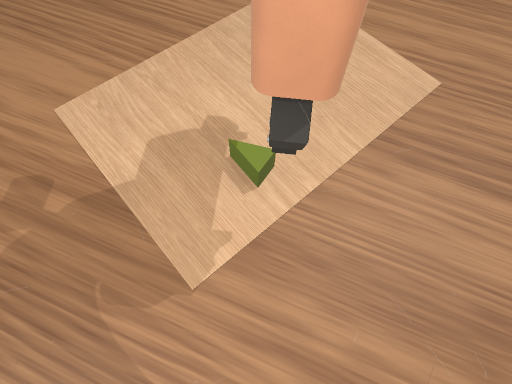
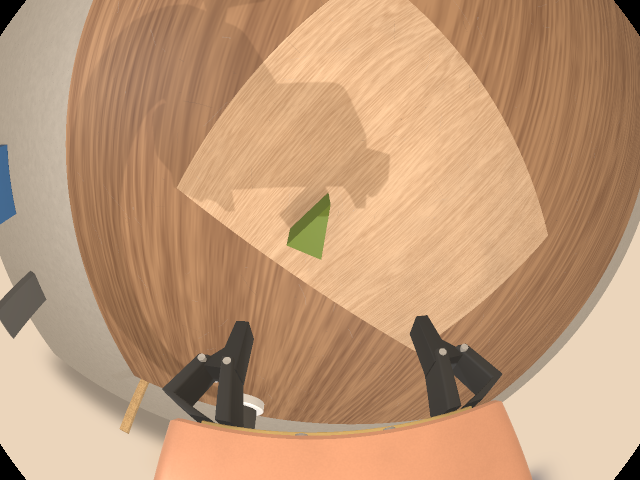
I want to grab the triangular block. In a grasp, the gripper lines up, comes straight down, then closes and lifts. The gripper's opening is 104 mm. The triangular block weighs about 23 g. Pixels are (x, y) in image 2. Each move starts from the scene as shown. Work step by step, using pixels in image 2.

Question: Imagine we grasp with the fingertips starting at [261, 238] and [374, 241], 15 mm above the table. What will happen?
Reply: Way in: clear.
The fingers overlap it by 18 mm from their tips.
Width at the pads: 30 mm
Once gripped, the pads press on it head-on.
Weight: about 23 g
Center of mass: [312, 229], 12 mm horizontally from the middle of where it's gripped
The pads can hold that.
Answer: It's held firmly, and lifts cleanly.

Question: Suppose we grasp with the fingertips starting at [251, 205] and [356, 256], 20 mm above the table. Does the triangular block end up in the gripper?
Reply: Way in: clear.
The fingers overlap it by 12 mm from their tips.
Width at the pads: 29 mm
Once gripped, the pads press on it about 20° from head-on.
Weight: about 23 g
Center of mass: [312, 229], 4 mm horizontally from the middle of where it's gripped
The pads can hold that.
Answer: Yes

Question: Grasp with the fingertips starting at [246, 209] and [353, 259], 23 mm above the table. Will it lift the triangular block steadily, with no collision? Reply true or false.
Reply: Way in: clear.
The fingers overlap it by 9 mm from their tips.
Width at the pads: 31 mm
Once gripped, the pads press on it about 5° from head-on.
Weight: about 23 g
Center of mass: [312, 229], 8 mm horizontally from the middle of where it's gripped
The pads can hold that.
Answer: true
